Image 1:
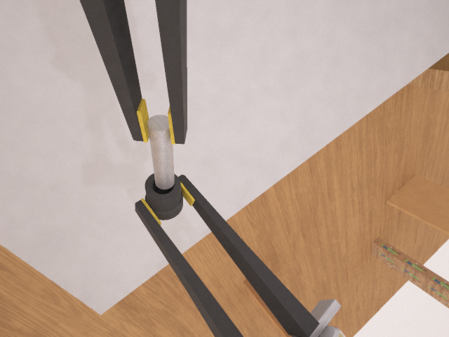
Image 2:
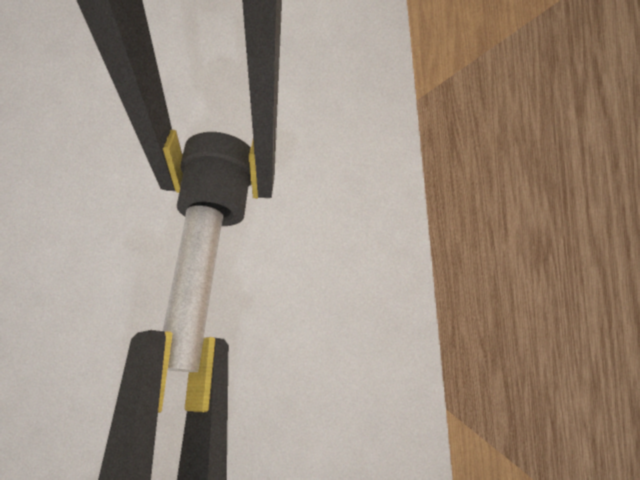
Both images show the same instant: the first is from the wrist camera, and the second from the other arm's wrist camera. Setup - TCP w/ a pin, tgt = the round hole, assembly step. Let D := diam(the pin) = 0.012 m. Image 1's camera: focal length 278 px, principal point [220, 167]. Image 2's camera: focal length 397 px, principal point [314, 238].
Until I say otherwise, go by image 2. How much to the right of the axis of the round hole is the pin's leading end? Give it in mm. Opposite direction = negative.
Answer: -2

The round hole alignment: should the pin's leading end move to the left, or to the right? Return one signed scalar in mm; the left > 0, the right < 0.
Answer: -2

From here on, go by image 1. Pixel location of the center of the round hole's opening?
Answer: [162, 184]

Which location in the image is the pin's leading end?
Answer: [164, 181]

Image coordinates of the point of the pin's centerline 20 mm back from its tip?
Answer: [163, 161]

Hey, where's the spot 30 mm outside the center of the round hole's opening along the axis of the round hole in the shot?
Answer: [160, 153]

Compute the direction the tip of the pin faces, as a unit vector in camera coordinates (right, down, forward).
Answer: [-0.10, 0.62, 0.78]

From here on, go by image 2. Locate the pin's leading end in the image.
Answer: [204, 214]

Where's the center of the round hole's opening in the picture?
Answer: [210, 212]

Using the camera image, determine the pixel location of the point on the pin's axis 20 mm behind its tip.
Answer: [194, 270]

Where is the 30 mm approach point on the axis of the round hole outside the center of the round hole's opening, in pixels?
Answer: [195, 300]

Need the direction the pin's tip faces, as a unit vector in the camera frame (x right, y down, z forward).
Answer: [0.05, -0.92, 0.39]

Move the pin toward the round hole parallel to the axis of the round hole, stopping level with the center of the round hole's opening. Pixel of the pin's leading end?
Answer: [205, 213]

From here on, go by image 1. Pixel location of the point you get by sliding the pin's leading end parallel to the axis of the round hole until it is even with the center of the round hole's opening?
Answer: [164, 182]

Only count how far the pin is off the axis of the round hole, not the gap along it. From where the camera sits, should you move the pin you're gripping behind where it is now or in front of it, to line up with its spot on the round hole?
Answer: In front
